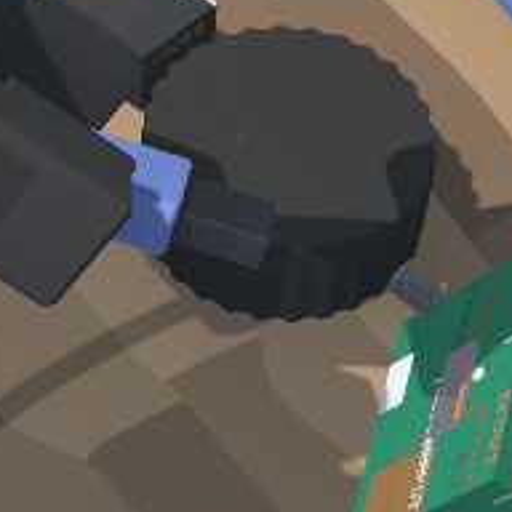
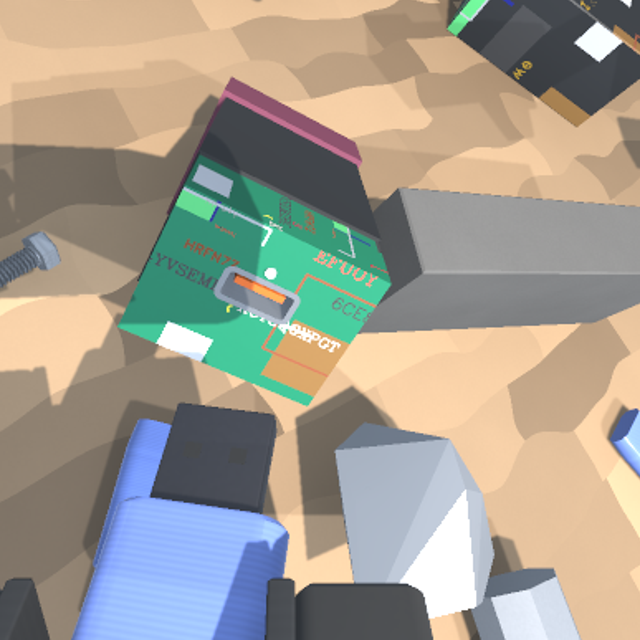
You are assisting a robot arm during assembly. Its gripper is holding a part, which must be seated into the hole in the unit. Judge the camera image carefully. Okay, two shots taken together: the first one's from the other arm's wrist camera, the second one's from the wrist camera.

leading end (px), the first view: [268, 236]
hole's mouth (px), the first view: [454, 389]
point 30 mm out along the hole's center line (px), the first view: [278, 271]
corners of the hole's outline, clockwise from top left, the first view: [450, 358], [474, 345], [457, 420], [433, 433]
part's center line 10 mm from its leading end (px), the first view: [193, 212]
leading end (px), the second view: [228, 416]
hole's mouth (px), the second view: [257, 296]
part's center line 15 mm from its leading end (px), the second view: [196, 546]
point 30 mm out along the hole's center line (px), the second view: [244, 412]
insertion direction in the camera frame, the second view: [0.00, -0.43, 0.90]
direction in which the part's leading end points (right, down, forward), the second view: [0.15, -0.72, 0.68]
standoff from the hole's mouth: 3.37 cm
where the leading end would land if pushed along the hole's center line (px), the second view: [247, 283]
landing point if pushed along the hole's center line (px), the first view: [465, 369]
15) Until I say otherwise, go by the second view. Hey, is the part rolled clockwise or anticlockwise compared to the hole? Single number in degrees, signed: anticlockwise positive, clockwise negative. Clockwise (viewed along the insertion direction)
28
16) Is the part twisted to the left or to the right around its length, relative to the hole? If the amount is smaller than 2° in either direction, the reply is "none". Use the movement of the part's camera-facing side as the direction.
left
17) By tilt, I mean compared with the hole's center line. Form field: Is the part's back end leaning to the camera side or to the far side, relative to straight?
The back end leans 22° to the far side.
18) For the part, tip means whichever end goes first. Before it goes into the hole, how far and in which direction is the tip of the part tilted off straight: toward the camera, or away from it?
22° toward the camera
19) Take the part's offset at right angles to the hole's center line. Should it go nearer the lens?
No
